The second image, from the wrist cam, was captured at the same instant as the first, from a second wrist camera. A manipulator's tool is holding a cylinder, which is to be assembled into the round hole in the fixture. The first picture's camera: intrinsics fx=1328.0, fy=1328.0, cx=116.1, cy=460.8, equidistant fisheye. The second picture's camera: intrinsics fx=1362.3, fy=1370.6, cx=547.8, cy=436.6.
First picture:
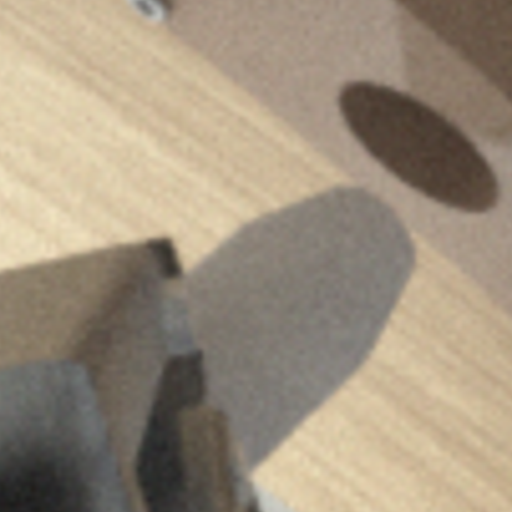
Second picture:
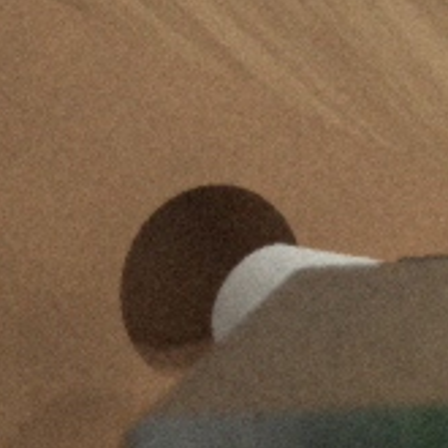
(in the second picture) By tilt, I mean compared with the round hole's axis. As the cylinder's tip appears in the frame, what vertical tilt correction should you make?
Tip tilted down
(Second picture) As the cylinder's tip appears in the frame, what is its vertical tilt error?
Tip tilted up
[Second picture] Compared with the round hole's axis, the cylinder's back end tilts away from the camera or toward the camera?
Away
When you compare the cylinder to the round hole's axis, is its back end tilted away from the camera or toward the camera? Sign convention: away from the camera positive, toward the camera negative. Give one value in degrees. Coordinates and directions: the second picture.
12
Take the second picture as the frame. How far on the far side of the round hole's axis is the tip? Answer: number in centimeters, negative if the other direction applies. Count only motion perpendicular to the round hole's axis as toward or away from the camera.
-0.11
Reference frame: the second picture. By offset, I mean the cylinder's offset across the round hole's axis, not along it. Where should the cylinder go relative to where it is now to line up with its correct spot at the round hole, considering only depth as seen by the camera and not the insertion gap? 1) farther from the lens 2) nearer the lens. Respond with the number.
1
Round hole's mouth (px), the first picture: (417, 148)
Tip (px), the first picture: (370, 232)
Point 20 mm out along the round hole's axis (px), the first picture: (301, 305)
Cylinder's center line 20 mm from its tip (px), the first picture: (230, 361)
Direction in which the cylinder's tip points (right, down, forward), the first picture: [0.70, -0.65, 0.30]
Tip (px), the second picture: (265, 304)
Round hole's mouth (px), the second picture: (216, 288)
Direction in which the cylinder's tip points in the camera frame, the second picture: [-0.73, -0.46, 0.50]
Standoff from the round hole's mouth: 0.99 cm
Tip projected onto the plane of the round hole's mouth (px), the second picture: (206, 283)
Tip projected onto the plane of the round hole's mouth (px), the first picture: (426, 156)
